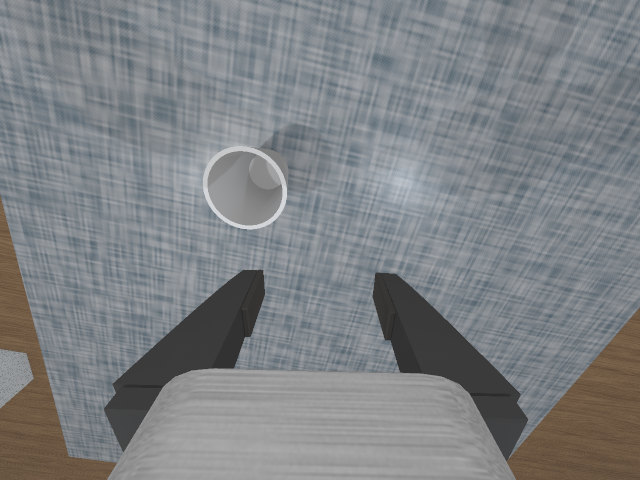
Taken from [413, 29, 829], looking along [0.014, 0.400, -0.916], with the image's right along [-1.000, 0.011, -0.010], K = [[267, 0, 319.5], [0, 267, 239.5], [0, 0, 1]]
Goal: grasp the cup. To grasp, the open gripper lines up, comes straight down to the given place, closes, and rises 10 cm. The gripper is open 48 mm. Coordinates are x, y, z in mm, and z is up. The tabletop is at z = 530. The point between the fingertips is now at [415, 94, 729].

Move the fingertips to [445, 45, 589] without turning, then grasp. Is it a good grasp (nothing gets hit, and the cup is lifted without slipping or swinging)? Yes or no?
No

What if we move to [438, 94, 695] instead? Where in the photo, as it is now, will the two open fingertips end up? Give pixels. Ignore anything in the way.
[236, 248] and [322, 250]

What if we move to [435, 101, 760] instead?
[192, 348] and [330, 352]
